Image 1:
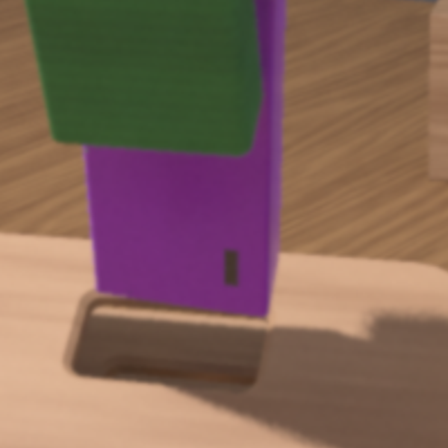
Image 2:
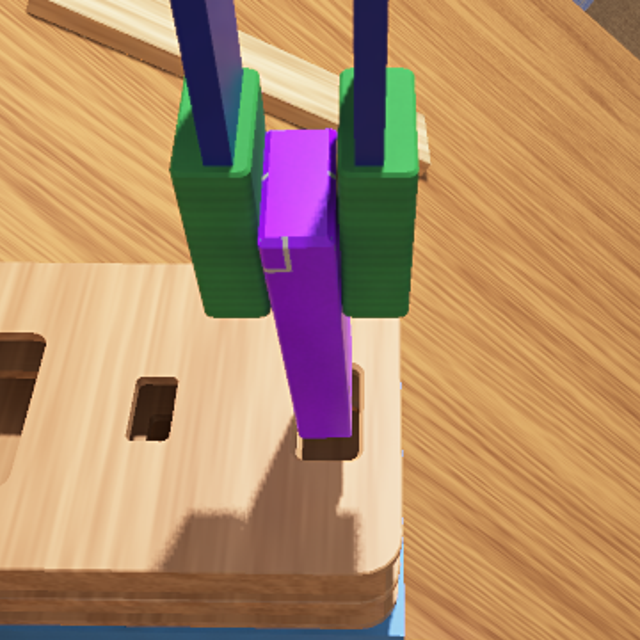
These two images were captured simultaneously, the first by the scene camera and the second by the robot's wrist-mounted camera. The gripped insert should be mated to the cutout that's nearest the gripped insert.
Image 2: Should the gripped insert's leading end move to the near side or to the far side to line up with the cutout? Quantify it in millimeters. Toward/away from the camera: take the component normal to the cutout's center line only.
4 mm to the far side
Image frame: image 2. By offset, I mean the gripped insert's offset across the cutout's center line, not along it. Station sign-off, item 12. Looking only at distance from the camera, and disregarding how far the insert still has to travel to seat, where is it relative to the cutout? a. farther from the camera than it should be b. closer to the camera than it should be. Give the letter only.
b
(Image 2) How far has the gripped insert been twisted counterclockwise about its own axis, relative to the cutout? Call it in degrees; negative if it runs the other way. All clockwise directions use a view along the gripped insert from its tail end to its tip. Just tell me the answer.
0.8
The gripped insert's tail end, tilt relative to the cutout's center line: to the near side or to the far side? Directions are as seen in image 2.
near side
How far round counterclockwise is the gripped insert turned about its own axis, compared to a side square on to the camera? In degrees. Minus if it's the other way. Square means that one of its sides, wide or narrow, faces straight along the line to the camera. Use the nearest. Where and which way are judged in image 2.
-7.7
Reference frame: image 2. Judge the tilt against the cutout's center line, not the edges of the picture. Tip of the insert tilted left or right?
Right
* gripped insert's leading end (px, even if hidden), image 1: (187, 276)
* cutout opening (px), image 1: (168, 337)
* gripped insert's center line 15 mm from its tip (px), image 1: (185, 201)
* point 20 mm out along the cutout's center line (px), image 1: (146, 239)
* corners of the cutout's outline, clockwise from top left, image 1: (89, 290), (270, 304), (253, 389), (65, 371)
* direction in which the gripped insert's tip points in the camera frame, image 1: [0.10, 0.71, 0.70]
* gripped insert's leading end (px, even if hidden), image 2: (326, 392)
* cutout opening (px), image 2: (328, 410)
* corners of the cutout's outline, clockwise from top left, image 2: (300, 365), (360, 365), (358, 458), (294, 457)
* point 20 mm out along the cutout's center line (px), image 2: (325, 355)
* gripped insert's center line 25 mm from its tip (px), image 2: (317, 327)
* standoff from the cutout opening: 13 mm
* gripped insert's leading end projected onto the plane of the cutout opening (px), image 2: (328, 426)
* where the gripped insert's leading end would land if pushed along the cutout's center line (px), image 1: (200, 339)
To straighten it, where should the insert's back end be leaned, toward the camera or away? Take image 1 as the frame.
It should be leaned away from the camera.
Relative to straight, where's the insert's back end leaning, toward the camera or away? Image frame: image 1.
It's leaning toward the camera.
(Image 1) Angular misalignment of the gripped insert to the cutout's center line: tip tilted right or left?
left
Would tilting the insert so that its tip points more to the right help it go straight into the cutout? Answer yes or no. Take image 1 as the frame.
yes
